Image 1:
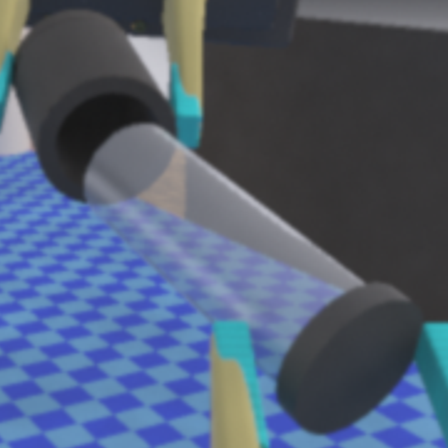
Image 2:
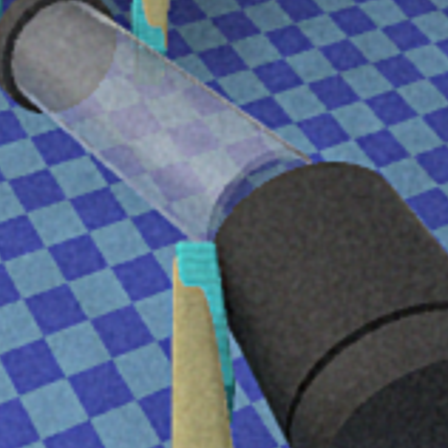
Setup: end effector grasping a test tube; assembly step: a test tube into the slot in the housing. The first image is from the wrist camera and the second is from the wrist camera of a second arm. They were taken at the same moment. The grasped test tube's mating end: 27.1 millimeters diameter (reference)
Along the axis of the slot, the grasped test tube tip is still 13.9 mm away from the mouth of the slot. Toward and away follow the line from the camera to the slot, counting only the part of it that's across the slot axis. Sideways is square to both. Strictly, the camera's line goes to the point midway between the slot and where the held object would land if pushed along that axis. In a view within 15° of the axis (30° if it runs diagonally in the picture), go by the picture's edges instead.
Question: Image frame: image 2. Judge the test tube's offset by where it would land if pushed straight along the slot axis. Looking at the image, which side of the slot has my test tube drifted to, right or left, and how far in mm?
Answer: Left, 2.5 mm
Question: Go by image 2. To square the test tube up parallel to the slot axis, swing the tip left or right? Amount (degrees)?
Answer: Left, 16°
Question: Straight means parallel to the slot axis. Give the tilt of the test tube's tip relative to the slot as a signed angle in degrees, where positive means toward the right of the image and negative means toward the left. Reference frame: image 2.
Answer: +16°
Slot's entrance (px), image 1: (108, 143)
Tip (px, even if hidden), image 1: (128, 172)
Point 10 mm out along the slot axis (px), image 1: (117, 161)
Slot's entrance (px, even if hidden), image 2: (305, 248)
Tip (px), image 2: (266, 213)
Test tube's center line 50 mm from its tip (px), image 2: (126, 104)
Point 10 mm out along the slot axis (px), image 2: (285, 218)
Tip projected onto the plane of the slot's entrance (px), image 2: (293, 255)
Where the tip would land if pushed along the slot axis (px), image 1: (116, 147)
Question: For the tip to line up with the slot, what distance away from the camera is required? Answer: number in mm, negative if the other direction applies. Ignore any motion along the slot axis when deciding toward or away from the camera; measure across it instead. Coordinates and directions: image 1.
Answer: -2.0
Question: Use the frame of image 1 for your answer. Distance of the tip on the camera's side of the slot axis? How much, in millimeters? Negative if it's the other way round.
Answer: -2.0
